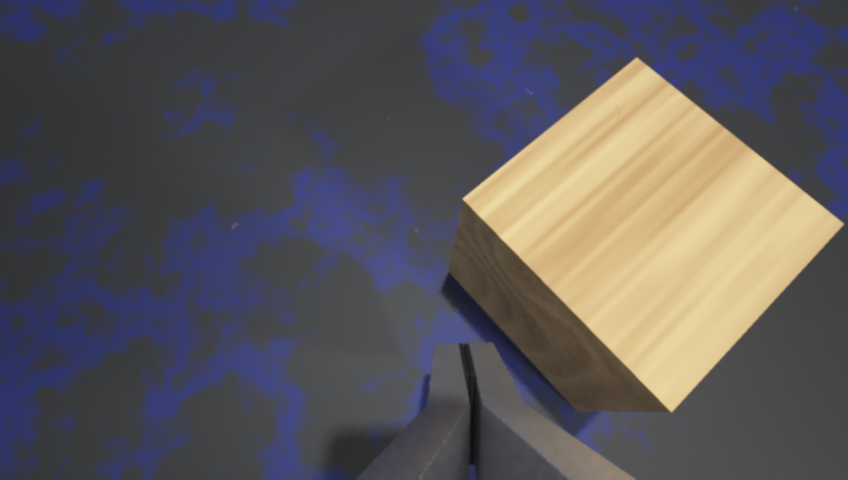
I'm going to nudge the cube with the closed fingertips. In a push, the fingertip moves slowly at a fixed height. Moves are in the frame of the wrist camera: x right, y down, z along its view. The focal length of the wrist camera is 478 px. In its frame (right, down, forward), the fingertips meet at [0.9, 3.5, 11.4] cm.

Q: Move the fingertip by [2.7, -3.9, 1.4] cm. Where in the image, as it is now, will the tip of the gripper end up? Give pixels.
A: [557, 222]

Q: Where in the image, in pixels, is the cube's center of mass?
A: [603, 252]

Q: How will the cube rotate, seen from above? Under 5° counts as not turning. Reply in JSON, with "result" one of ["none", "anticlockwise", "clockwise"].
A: {"result": "clockwise"}
